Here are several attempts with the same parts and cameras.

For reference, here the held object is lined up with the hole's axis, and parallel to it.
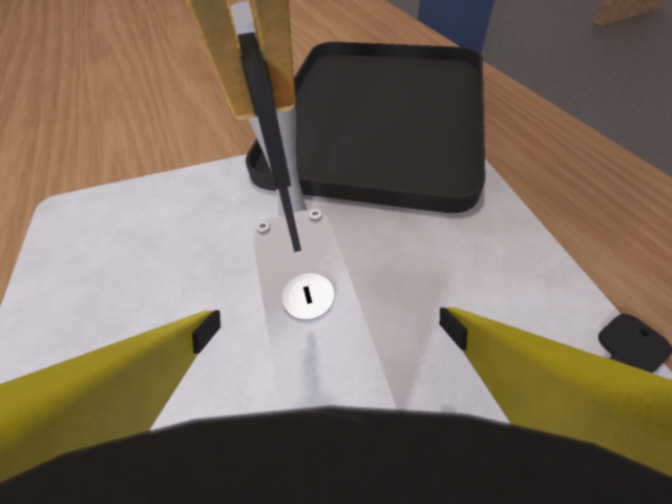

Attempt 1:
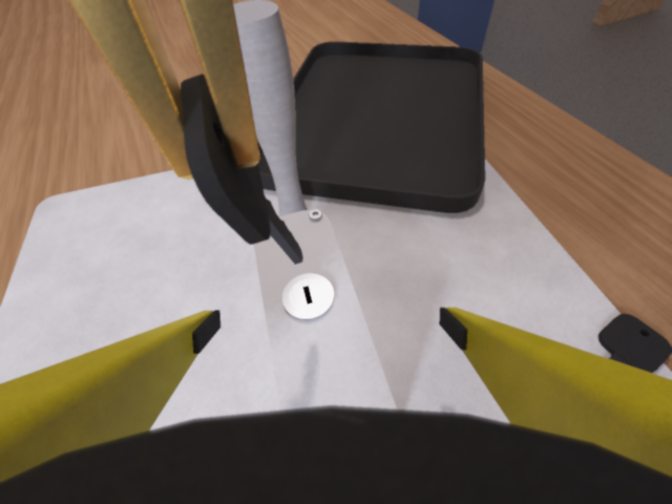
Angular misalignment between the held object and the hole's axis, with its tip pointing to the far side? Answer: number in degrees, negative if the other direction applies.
13

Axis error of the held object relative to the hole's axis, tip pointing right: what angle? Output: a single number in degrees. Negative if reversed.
11

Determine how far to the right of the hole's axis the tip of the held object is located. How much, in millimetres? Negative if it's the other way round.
0.1

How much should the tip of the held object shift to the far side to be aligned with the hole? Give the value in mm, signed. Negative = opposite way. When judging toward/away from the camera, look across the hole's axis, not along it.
3.8
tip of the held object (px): (298, 255)

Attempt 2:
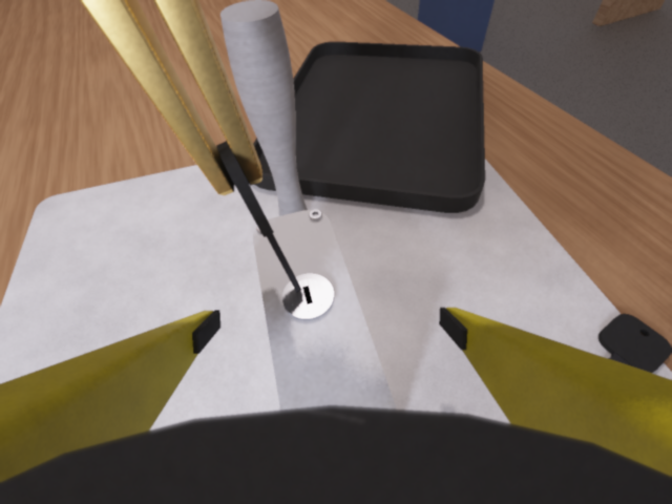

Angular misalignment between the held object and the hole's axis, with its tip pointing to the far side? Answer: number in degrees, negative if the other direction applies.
-15

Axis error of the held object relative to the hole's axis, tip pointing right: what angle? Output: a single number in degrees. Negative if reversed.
10

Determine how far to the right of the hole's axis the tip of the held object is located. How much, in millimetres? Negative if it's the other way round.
-2.8

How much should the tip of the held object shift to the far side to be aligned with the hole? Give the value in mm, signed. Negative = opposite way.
-2.9
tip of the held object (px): (298, 289)

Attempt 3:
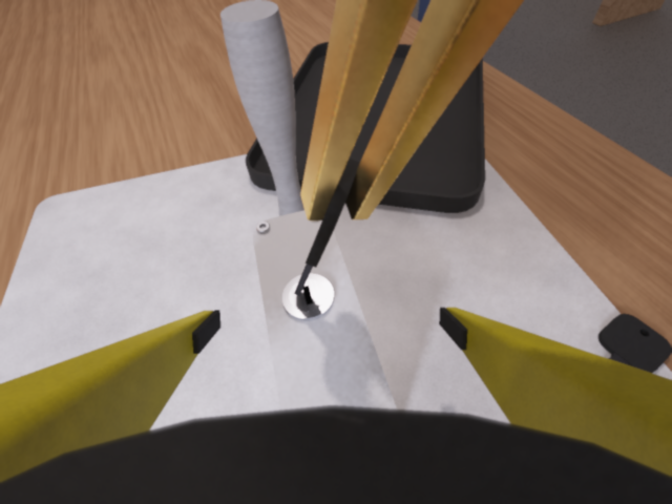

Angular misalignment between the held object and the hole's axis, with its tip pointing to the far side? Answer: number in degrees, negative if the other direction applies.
8

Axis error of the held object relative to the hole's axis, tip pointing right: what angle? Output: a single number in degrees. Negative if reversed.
-18

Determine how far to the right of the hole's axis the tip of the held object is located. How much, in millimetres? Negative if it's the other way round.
-2.9

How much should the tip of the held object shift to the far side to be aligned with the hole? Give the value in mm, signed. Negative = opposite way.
-2.0
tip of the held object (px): (298, 289)

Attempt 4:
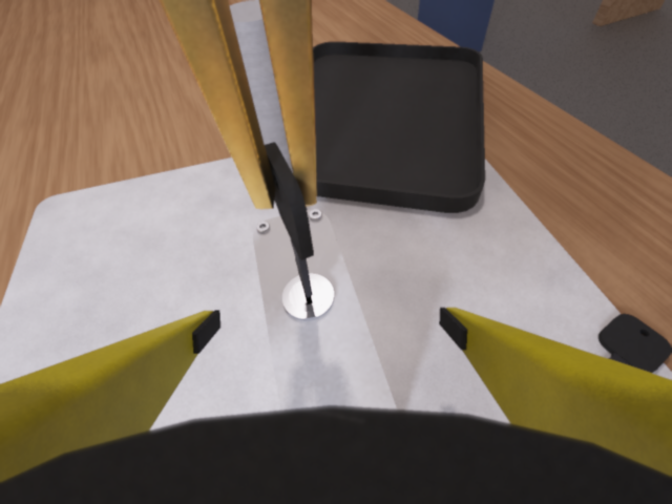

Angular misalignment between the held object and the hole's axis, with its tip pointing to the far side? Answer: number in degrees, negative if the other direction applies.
0

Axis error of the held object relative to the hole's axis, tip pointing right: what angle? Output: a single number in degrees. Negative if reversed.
0

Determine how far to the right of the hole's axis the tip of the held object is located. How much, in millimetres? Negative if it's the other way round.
0.1

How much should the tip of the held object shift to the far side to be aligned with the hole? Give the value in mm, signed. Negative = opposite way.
1.6
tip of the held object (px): (307, 291)

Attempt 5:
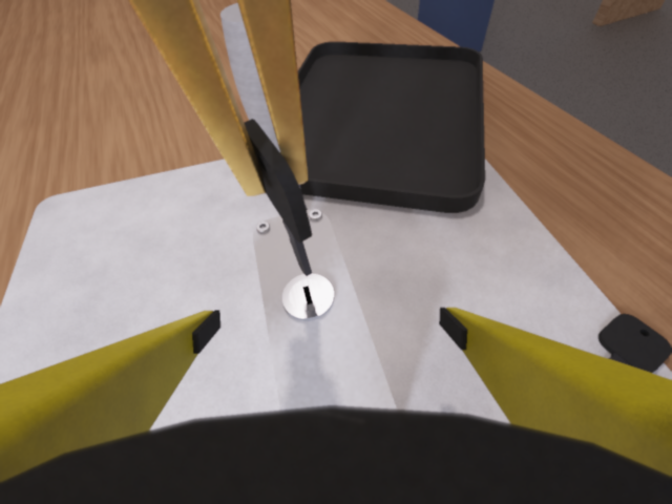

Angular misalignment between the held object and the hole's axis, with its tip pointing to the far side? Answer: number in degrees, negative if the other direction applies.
6

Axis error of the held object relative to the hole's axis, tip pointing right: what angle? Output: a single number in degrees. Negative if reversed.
3

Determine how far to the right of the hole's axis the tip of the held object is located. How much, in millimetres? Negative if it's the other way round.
1.1

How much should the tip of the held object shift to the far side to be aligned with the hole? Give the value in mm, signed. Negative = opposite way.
-2.3
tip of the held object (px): (305, 270)

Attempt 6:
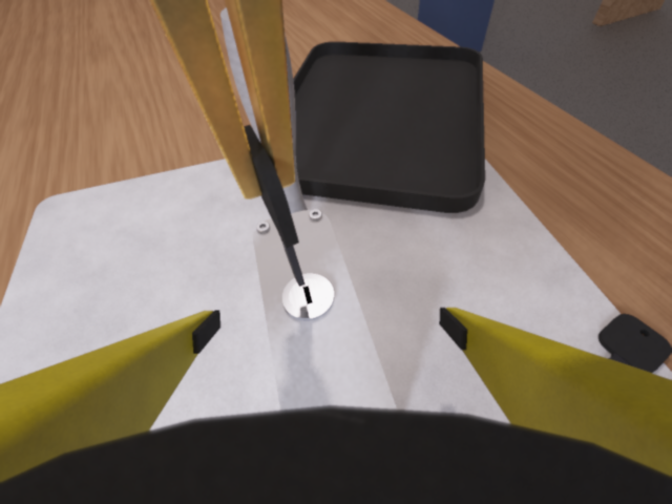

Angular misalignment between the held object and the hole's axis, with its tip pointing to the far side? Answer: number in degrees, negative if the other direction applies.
1

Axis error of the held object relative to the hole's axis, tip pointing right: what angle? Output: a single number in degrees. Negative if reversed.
2

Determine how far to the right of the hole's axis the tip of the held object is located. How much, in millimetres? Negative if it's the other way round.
-1.6

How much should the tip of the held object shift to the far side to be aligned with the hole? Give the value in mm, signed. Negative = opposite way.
0.1
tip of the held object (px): (299, 281)
